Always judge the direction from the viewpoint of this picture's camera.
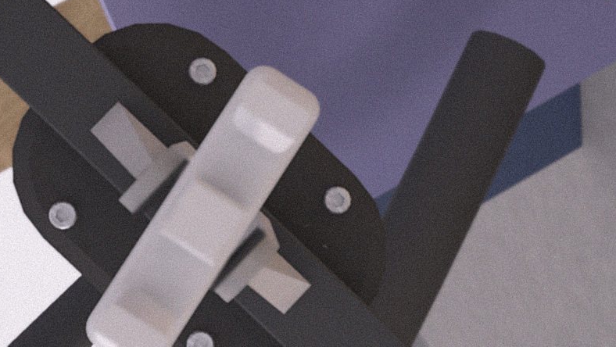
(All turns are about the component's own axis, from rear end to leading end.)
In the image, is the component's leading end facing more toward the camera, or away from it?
toward

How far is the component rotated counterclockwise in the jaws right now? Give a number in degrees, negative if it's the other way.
10.9
